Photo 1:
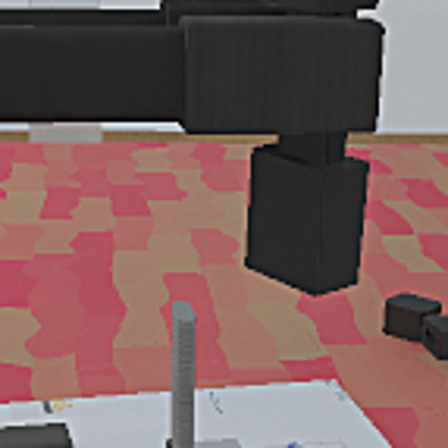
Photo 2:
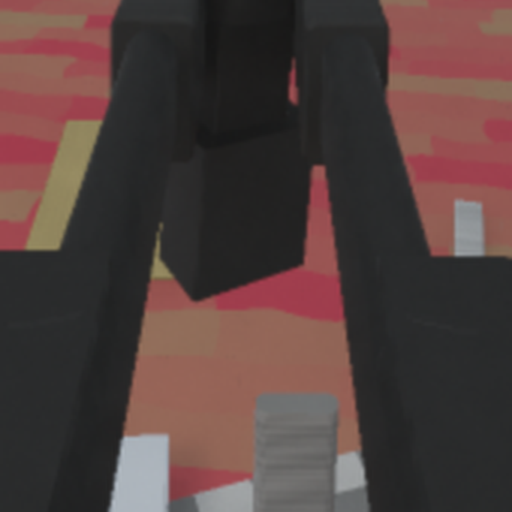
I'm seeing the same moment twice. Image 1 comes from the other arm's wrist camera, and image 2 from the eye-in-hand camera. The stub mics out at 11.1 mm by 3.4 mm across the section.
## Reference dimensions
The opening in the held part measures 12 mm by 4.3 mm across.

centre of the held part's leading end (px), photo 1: x=300, y=275
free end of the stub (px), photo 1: x=184, y=310
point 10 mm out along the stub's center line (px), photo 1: x=185, y=259
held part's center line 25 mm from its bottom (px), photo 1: x=310, y=152
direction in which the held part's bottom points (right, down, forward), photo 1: [-0.05, 0.91, 0.41]
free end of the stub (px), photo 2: x=297, y=403
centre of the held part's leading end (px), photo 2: x=231, y=261
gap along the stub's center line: 3.1 mm
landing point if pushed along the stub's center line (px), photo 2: x=231, y=279
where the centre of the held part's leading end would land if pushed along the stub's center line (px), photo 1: x=299, y=290

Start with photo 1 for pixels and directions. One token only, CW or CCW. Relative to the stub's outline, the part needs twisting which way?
CW

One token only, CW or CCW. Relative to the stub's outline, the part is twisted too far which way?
CCW

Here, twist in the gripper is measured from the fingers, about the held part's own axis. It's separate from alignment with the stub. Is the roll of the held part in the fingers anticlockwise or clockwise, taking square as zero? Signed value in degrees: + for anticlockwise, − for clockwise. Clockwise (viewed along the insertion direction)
31.6

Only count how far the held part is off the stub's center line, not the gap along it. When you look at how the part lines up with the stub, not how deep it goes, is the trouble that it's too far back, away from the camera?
Yes

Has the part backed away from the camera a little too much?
Yes

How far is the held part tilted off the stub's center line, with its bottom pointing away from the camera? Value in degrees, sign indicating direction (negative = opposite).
2.7

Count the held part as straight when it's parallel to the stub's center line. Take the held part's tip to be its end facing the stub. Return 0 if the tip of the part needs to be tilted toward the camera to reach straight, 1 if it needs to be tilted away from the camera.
0

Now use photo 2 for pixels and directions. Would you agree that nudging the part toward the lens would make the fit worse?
No

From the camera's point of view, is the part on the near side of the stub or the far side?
The far side.

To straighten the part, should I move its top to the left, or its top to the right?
Top to the left

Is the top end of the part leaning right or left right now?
Right

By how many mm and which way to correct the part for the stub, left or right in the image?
10.0 mm right

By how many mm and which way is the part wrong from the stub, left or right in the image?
10.0 mm left
